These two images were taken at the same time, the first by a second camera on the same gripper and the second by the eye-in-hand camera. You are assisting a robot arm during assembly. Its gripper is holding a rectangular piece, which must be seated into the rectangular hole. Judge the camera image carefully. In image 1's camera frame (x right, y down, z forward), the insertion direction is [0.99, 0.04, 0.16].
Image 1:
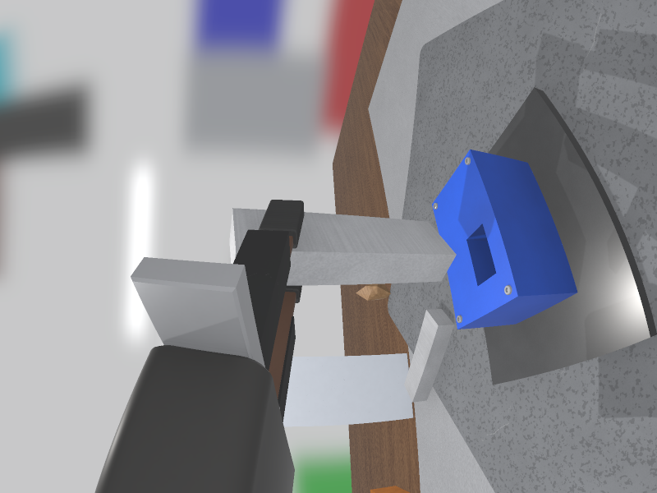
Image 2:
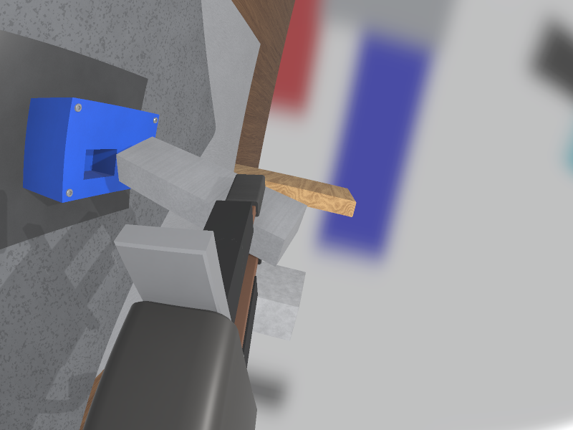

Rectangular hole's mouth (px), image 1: x=480, y=255
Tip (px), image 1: x=434, y=250
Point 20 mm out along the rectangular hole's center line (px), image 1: x=452, y=254
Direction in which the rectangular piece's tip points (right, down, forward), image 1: [0.93, 0.03, 0.37]
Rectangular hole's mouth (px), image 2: x=100, y=163
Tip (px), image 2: x=135, y=158
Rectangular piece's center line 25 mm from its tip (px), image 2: x=162, y=171
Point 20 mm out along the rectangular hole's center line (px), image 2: x=121, y=167
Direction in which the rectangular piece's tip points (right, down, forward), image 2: [-0.89, -0.42, 0.16]
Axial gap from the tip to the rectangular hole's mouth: 27 mm
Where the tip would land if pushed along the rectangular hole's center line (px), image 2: x=107, y=152
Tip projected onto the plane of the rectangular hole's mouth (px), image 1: x=472, y=252
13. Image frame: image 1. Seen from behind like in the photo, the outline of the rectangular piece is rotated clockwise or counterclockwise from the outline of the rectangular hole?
counterclockwise
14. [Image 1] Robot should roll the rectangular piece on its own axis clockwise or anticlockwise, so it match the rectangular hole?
clockwise
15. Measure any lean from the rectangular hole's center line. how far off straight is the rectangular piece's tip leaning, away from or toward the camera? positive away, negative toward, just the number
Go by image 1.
+12°
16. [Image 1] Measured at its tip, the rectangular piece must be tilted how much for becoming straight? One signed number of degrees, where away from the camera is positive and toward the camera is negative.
-12°
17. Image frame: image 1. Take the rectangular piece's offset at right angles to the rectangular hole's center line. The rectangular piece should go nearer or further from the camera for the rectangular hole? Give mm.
Nearer, 9 mm.
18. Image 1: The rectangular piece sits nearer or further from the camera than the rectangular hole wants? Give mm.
Further, 9 mm.
